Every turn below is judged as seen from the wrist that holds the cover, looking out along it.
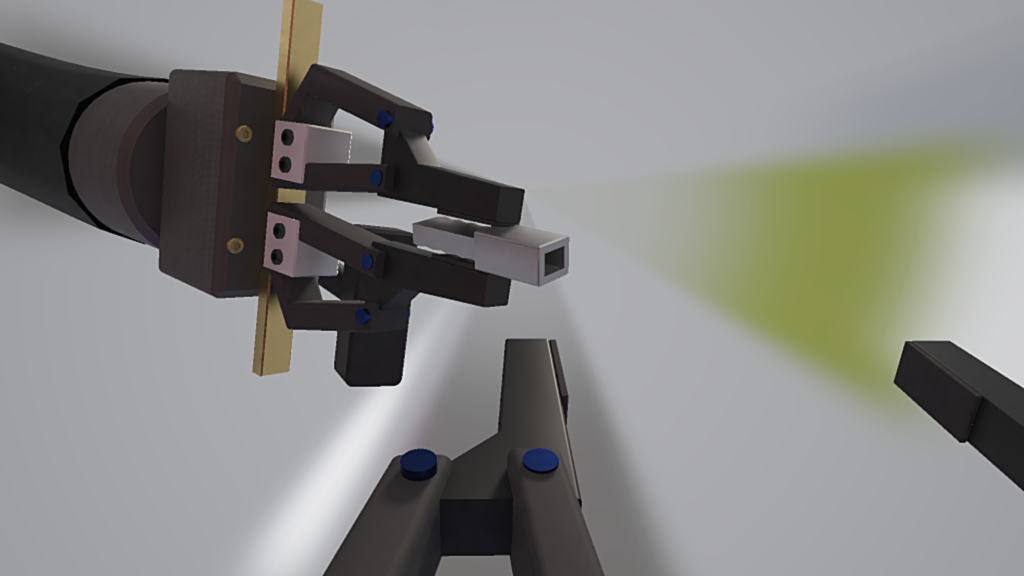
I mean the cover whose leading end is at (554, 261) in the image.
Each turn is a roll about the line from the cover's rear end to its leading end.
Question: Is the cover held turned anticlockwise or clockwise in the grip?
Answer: clockwise
